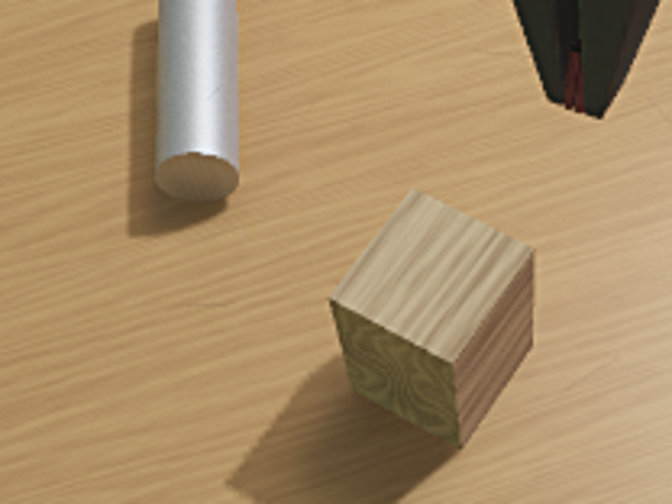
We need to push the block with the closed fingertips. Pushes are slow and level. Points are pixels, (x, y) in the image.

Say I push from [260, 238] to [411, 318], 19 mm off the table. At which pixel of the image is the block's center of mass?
[438, 323]

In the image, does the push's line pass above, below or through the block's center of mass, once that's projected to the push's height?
Through it

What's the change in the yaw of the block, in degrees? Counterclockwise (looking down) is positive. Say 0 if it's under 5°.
0
